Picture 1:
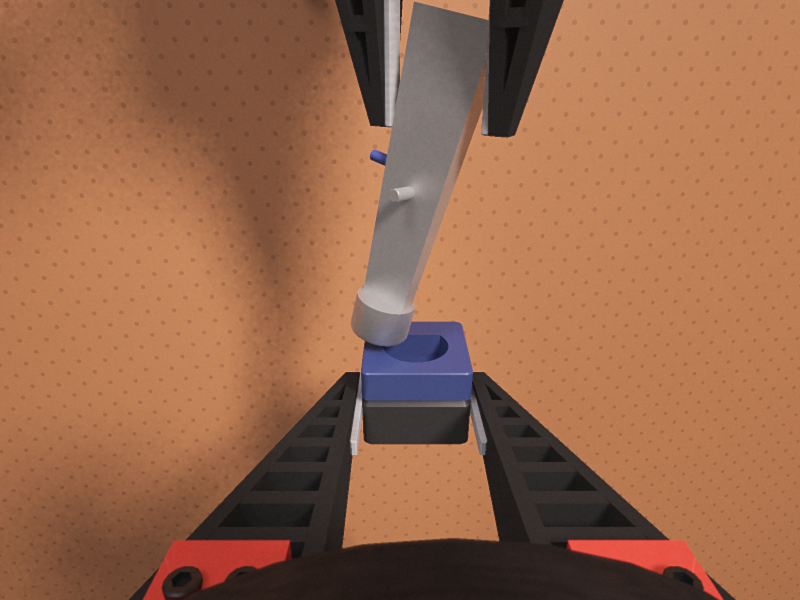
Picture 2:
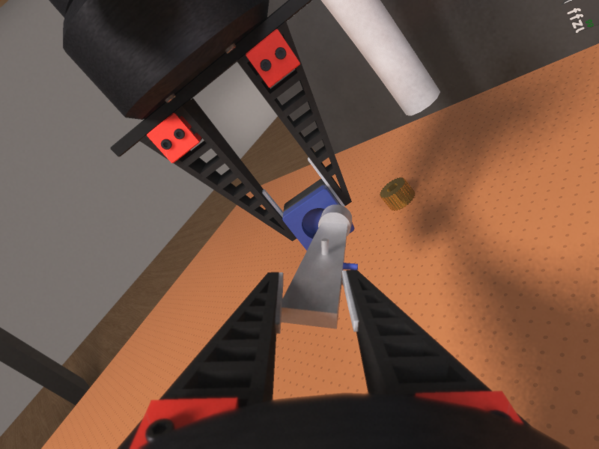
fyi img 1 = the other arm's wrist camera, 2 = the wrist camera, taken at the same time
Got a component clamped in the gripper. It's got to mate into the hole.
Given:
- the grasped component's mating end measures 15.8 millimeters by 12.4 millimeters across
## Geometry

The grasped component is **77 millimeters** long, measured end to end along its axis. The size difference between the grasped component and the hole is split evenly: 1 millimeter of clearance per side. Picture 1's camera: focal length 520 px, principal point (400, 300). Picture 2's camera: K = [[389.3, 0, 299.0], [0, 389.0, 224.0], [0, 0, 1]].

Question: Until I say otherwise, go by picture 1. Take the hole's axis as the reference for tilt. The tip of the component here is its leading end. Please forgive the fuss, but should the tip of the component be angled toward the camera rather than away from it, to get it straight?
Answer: Yes

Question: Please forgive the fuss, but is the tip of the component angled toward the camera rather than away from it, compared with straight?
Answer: No

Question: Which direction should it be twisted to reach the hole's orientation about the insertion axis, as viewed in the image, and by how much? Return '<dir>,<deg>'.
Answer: counterclockwise,34

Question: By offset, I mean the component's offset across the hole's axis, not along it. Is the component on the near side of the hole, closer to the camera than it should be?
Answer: No

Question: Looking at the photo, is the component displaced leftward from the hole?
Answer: Yes

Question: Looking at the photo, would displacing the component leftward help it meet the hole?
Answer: No

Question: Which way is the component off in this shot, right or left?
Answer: It's off to the left.

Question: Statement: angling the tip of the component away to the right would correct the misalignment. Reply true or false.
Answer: true

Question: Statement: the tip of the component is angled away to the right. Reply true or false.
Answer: false

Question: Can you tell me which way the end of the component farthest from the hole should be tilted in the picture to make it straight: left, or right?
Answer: Left
